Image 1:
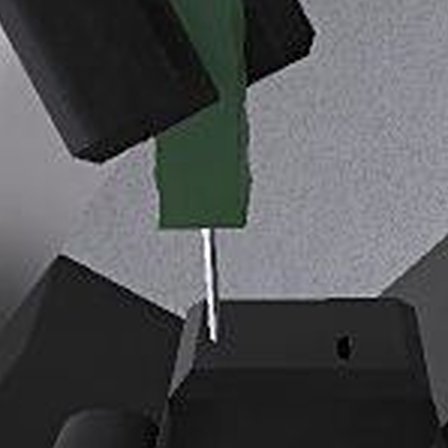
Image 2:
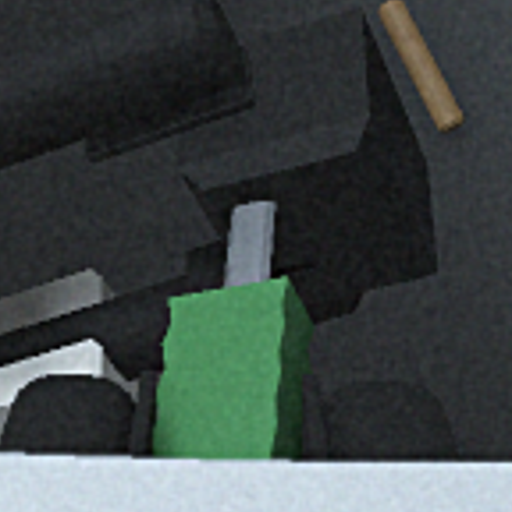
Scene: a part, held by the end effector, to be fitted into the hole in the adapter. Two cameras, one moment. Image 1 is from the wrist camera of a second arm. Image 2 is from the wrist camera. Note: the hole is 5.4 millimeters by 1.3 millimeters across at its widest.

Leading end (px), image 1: [215, 331]
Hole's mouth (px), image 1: [343, 347]
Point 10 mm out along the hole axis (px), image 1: [344, 260]
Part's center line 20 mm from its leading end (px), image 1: [203, 152]
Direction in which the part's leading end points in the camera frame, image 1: [0.03, 0.88, 0.47]
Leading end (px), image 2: [252, 205]
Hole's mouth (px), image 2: [293, 269]
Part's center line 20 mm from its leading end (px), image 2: [238, 357]
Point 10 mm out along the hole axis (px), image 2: [294, 339]
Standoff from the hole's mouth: 0.0018 m
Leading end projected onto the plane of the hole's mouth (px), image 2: [252, 192]
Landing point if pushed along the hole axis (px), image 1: [215, 346]

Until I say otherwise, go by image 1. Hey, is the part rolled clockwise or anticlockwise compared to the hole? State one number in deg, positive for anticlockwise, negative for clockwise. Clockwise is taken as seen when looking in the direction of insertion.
-1

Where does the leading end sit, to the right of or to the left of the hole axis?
Left

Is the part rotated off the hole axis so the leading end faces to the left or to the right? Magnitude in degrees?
1° right

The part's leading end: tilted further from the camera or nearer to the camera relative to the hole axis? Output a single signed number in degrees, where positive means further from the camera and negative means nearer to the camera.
3
